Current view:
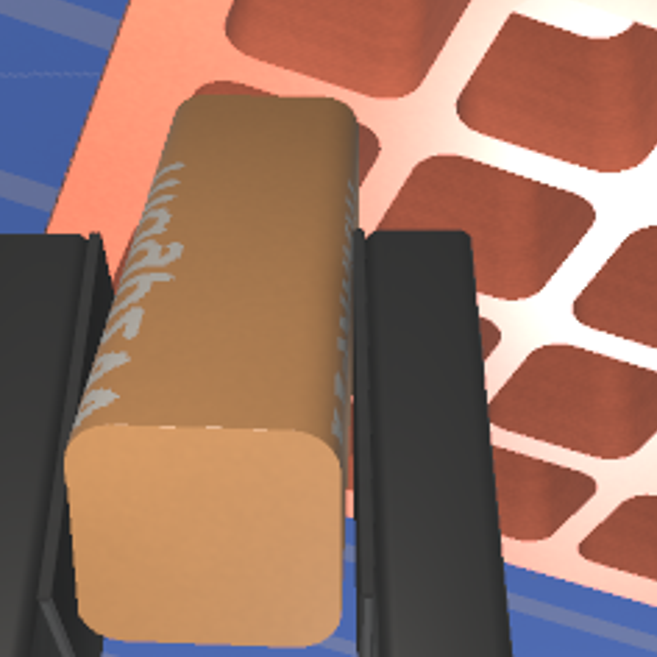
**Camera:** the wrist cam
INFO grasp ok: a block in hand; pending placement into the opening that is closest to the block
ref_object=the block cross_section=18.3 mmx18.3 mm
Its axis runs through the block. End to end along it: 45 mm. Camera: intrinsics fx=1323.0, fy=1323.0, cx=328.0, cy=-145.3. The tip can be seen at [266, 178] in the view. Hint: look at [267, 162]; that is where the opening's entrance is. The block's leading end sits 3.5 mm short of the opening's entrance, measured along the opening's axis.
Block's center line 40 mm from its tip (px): [214, 484]
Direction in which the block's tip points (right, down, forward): [0.05, -0.31, 0.95]
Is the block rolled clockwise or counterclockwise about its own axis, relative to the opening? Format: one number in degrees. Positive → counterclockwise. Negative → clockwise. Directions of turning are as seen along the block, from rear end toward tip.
+21
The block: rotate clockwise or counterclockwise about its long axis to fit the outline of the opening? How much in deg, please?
Clockwise, 21°
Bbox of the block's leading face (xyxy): [171, 93, 359, 259]
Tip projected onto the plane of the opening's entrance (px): [271, 150]
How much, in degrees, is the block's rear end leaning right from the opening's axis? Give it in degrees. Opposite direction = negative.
+1
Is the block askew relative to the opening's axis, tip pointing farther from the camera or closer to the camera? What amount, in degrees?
Farther, 19°
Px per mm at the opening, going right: 9.8
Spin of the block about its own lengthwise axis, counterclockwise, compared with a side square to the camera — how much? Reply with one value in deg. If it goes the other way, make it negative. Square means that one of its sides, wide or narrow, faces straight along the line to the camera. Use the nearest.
+10
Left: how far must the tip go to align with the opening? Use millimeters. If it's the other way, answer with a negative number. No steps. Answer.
0
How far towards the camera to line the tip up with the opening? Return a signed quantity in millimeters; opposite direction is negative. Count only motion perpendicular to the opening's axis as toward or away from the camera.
-2
